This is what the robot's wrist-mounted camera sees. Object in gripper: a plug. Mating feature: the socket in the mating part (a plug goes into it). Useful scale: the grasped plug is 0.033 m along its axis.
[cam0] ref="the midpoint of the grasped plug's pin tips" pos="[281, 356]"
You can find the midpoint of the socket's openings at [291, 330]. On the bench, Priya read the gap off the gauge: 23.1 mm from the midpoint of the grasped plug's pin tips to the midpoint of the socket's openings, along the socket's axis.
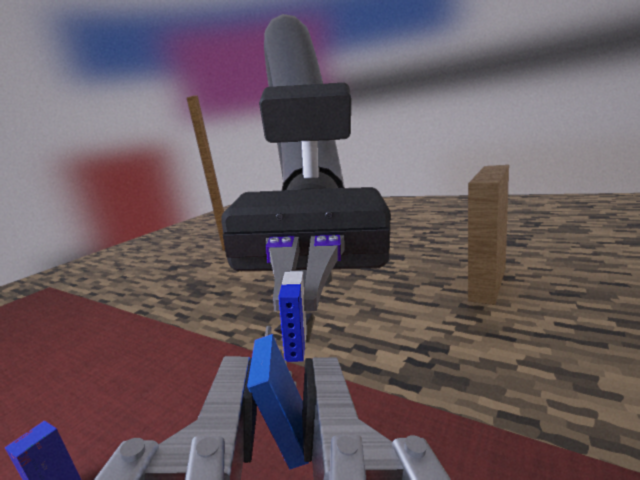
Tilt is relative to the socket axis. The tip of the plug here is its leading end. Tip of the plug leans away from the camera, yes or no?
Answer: Yes
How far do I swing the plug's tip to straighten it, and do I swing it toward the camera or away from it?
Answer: 6°, toward the camera
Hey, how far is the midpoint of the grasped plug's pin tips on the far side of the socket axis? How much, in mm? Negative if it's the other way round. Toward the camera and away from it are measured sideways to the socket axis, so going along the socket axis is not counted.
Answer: -5
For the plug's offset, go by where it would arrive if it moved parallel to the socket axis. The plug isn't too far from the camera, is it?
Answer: No, it isn't.
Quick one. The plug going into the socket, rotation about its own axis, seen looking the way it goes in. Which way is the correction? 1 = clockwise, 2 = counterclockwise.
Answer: 1
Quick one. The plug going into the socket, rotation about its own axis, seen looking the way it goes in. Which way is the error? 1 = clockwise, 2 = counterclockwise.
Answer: 2
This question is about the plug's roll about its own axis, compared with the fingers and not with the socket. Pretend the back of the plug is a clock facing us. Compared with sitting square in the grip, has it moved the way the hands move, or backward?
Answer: It has moved backward, 23°.
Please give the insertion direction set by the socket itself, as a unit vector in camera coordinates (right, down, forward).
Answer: [0.05, -0.37, 0.93]
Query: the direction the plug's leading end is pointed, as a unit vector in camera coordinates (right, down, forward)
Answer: [-0.06, -0.29, 0.96]
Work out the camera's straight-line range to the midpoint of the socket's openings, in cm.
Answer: 15.6 cm
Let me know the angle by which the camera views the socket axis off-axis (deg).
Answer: 36
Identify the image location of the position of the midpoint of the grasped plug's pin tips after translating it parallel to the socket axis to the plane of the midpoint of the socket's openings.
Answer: [288, 320]
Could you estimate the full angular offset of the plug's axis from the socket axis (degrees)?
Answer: 8
